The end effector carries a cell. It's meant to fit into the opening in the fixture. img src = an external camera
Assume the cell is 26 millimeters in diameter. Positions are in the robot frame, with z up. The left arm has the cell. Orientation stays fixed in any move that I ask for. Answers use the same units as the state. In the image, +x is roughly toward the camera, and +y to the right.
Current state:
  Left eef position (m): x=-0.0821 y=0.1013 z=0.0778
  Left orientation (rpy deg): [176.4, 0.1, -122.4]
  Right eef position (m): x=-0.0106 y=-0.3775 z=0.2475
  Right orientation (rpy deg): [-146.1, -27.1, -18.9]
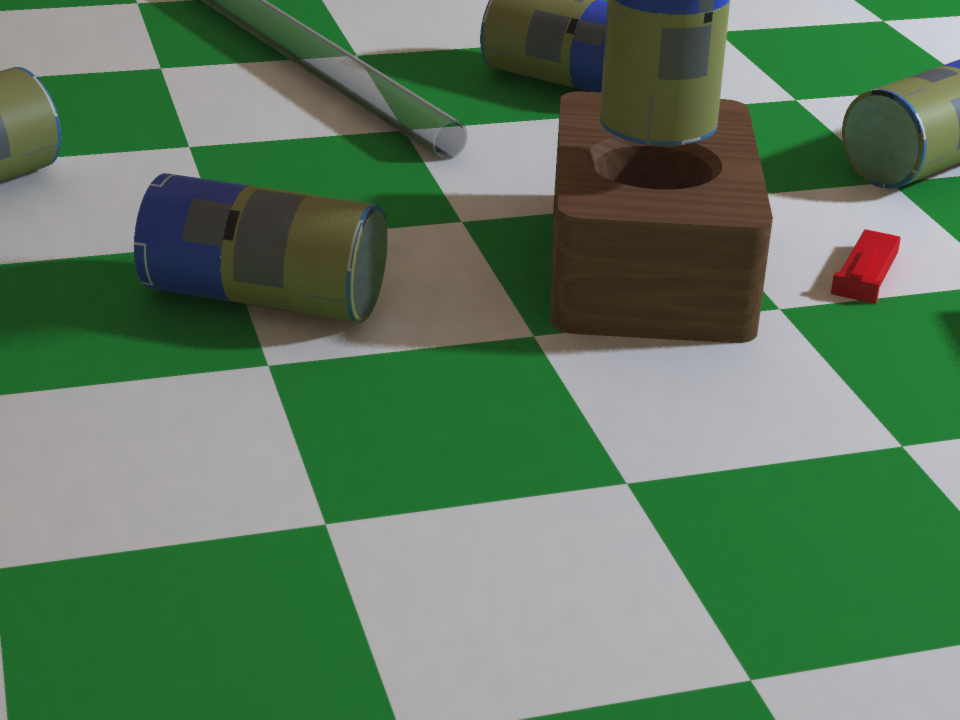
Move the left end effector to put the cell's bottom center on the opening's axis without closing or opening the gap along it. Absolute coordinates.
x=-0.0863 y=0.1018 z=0.0778
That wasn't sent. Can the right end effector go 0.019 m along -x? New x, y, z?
x=-0.0296 y=-0.3775 z=0.2475
